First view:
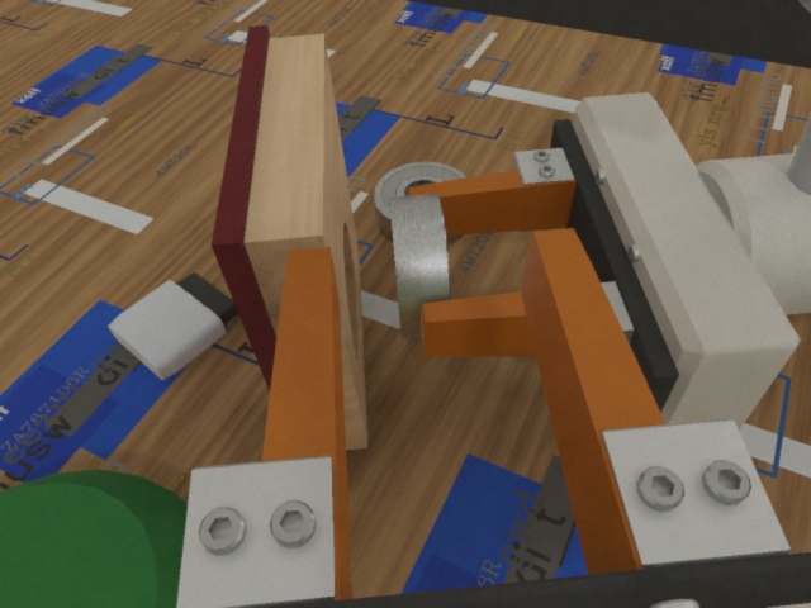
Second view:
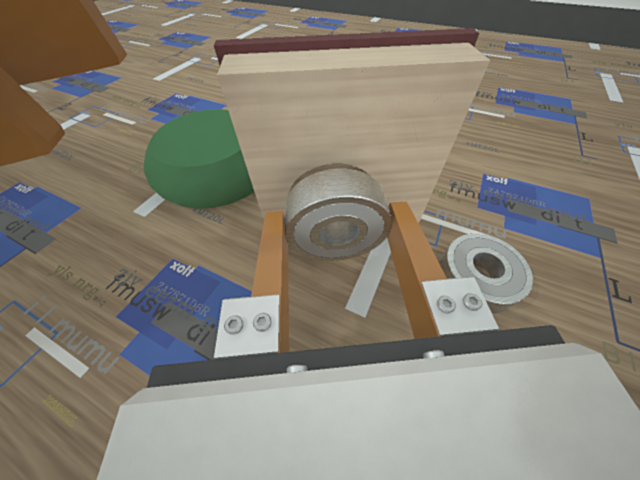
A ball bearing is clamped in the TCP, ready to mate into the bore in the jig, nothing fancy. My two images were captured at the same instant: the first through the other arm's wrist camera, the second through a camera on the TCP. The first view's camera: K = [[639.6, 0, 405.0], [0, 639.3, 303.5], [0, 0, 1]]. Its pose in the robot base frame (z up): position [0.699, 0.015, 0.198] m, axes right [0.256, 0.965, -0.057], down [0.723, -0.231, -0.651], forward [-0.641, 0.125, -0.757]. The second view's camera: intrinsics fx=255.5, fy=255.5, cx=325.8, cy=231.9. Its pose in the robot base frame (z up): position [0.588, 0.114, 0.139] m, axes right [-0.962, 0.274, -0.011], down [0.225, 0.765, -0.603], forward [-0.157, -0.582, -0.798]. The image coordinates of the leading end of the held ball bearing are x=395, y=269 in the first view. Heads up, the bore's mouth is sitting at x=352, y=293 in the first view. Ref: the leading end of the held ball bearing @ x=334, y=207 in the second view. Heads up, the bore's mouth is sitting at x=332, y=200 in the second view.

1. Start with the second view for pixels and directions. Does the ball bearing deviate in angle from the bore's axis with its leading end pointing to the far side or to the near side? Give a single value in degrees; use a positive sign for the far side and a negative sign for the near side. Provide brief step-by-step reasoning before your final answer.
Leading end at x=334, y=207
10 mm back along its center line: x=337, y=225
If it were straight, that would be at x=337, y=225
The difference has a component of 0.2 px to the far side
At about 1.46 px/mm, that's 0.2 / 1.46 = 0.1 mm
Its rear end leans asin(0.1 / 10) = 1° that way, so its leading end points to the near side
=> -1
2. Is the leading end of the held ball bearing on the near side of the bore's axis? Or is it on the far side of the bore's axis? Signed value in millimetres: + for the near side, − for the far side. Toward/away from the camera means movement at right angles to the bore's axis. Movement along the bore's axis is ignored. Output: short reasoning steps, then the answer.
The second view: leading end at x=334, y=207, bore at x=332, y=200
The first view: leading end at x=395, y=269, bore at x=352, y=293
Let g be the gap along the axis, d the offset away from the second view's camera, and s the offset to the right in the second view
s ≈ 0.5 mm
In the second view it looks 3.5 mm out along the axis: 0.72 g + 0.69 d = 3.5
In the first view it looks 13.9 mm out along the axis: 1.0 g + 0.06 d + 0.04 s = 13.9
Solving: g = 14.5 mm, d = -10.0 mm
=> 10.0
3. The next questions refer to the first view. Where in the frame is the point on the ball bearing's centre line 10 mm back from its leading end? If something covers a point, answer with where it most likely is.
x=427, y=266
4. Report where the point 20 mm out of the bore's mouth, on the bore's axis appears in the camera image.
x=414, y=287
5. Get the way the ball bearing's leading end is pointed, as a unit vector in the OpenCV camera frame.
[-1.00, 0.09, -0.01]
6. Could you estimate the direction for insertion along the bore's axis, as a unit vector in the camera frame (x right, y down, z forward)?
[-1.00, 0.10, -0.01]
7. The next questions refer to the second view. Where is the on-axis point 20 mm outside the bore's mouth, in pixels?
x=337, y=230
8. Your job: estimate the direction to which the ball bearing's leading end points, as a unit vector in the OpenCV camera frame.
[-0.09, -0.80, 0.59]
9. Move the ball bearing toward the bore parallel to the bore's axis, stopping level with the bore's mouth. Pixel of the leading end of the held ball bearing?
x=331, y=185
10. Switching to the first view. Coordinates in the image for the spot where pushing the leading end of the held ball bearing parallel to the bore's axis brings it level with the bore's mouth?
x=348, y=273
